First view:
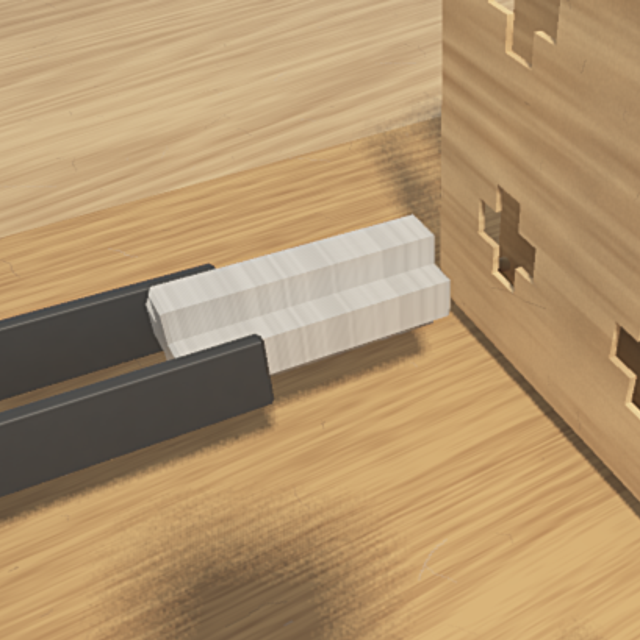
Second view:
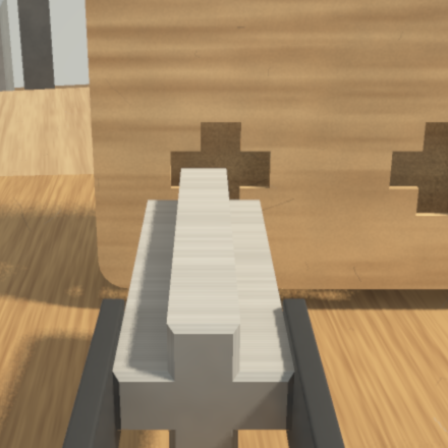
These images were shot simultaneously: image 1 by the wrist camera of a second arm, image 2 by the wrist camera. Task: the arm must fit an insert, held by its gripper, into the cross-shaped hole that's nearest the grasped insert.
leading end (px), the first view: (426, 269)
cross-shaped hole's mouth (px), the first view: (505, 240)
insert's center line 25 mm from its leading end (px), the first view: (347, 293)
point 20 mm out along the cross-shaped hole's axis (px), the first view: (445, 258)
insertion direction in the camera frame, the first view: [0.86, -0.35, 0.38]
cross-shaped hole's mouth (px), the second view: (220, 169)
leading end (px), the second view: (203, 218)
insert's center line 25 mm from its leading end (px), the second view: (203, 261)
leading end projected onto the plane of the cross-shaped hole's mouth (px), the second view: (203, 187)
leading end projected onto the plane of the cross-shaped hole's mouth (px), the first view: (495, 248)
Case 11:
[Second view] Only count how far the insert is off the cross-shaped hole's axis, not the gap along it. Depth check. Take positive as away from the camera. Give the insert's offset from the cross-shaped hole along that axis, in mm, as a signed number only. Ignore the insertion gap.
+5.4
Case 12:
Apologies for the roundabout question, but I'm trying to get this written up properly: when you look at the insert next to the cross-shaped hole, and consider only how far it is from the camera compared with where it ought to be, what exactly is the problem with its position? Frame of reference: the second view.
It's too far from the camera
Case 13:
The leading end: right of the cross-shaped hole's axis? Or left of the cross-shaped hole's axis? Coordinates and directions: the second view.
left
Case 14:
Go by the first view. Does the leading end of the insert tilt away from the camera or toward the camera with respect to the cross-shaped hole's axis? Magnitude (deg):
0°
